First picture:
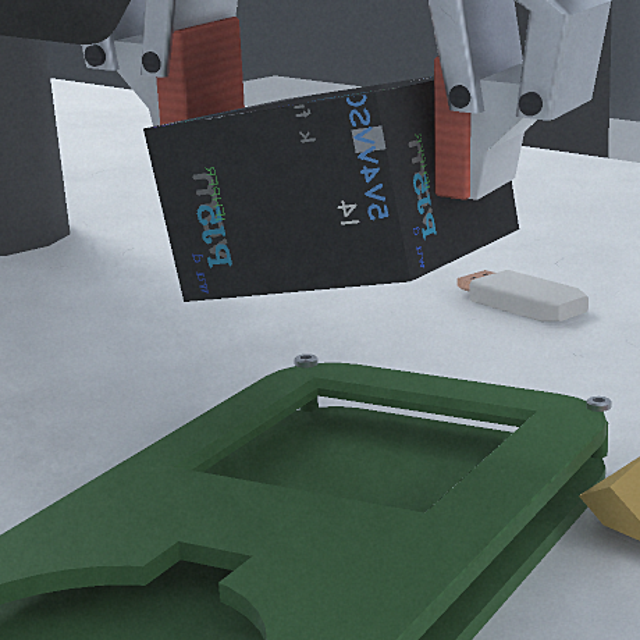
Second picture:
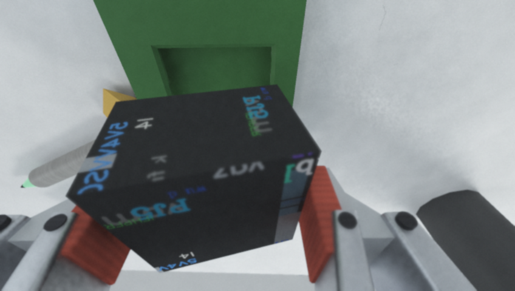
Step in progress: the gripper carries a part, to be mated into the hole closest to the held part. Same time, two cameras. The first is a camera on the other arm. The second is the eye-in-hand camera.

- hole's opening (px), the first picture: [363, 437]
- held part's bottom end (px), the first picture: [358, 264]
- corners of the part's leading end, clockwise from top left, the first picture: [183, 302], [316, 250], [519, 229], [410, 281]
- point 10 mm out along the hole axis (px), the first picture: [361, 398]
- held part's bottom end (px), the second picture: [213, 148]
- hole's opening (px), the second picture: [221, 100]
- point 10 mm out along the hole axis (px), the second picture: [220, 109]
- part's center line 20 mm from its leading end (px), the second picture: [217, 183]
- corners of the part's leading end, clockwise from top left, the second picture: [115, 101], [277, 84], [269, 175], [168, 194]
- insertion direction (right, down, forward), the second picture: [-0.04, -0.65, 0.75]
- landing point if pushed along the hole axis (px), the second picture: [222, 103]
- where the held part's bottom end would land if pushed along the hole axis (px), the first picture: [366, 435]
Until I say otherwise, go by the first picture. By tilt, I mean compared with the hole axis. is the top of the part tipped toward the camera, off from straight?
no
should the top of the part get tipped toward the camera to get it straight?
yes
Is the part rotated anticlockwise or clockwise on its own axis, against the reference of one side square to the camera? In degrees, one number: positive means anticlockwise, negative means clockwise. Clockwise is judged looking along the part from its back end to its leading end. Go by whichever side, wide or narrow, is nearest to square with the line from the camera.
-31
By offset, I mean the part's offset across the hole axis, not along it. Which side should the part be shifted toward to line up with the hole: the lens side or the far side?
the lens side
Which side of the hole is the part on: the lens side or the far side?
the far side
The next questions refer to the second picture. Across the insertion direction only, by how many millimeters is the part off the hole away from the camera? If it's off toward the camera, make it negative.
+1.6 mm
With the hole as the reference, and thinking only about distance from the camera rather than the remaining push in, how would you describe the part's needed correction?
Closer to the camera
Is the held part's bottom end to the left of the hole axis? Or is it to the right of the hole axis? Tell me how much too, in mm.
0.6 mm right
